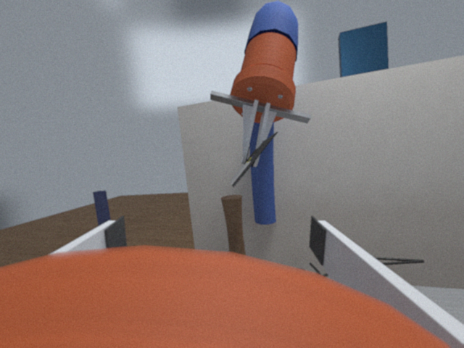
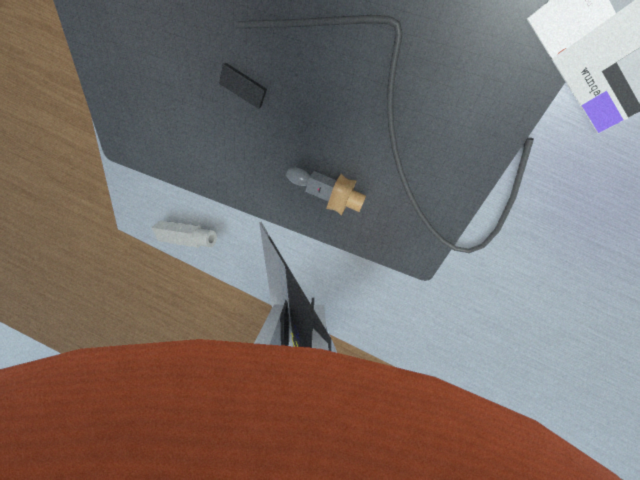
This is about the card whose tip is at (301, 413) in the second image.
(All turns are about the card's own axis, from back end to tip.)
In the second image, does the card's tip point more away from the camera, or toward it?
away
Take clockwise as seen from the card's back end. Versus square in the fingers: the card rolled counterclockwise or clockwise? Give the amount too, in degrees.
counterclockwise, 25 degrees
